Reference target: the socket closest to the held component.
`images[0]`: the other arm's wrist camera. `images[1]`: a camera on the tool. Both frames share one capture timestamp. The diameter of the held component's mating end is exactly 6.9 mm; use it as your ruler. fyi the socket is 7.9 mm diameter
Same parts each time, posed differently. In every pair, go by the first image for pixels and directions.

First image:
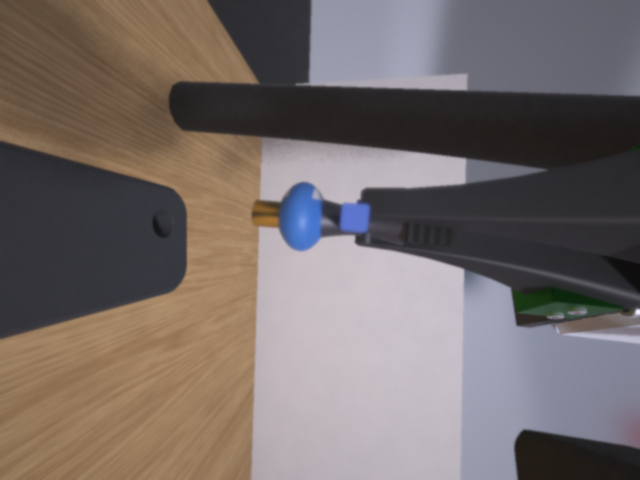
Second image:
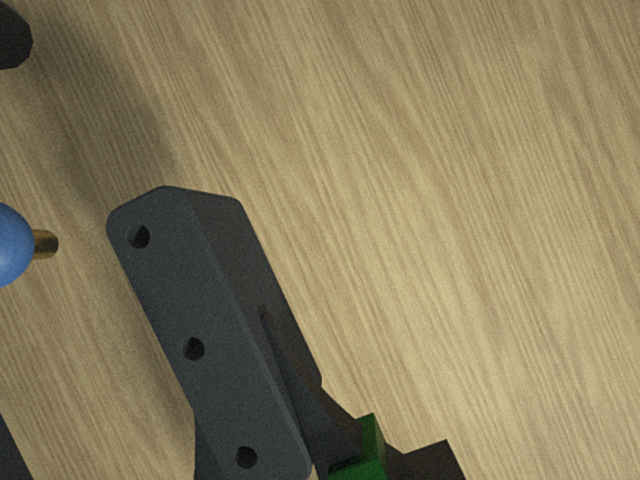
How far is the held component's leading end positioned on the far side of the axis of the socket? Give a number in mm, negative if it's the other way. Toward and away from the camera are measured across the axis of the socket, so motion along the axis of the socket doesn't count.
1
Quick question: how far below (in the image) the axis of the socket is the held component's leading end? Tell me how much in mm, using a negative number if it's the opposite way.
-3
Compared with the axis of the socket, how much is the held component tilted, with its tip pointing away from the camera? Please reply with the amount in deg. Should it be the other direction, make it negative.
-3
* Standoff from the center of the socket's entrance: 26 mm

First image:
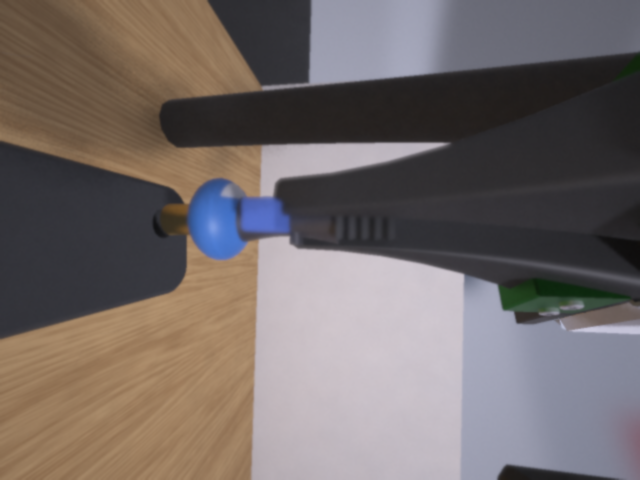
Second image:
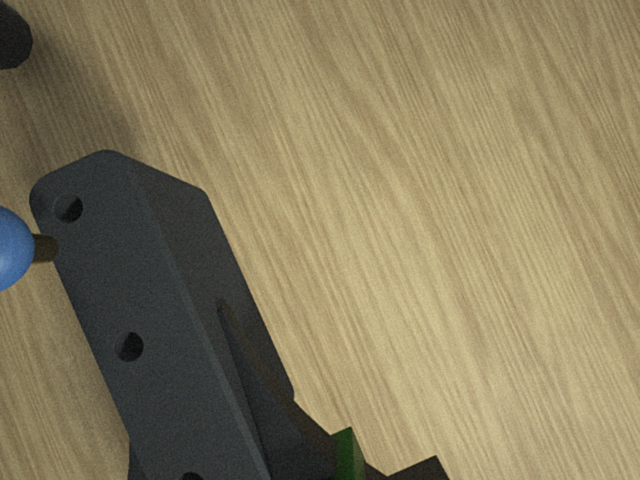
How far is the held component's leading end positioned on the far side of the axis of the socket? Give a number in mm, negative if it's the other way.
-12
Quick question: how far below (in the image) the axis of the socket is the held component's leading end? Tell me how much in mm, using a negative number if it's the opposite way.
-1
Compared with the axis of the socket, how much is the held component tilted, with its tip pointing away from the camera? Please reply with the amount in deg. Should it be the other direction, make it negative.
-1
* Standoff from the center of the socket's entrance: 11 mm

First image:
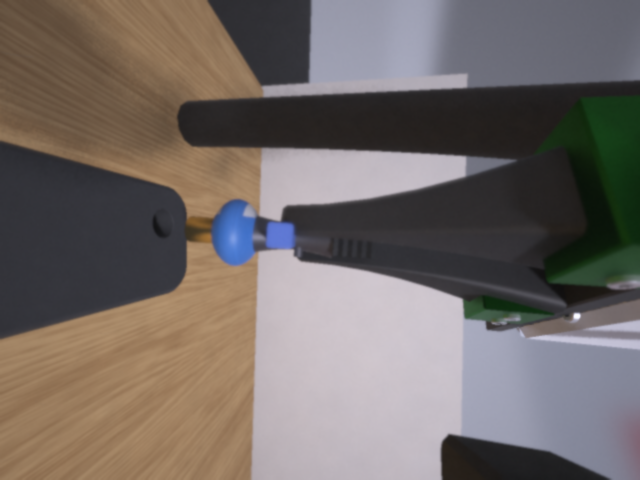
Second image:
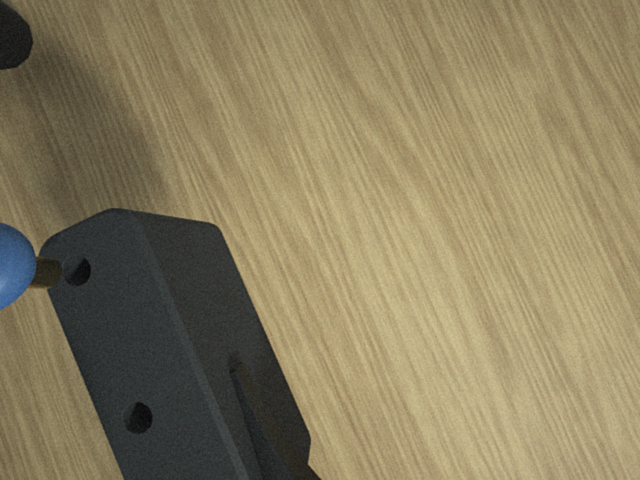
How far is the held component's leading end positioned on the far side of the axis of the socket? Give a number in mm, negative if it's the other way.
-1
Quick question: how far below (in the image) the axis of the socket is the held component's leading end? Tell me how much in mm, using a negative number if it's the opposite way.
1
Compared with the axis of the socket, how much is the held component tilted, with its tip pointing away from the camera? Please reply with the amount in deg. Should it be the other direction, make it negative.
-10
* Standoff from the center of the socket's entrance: 8 mm
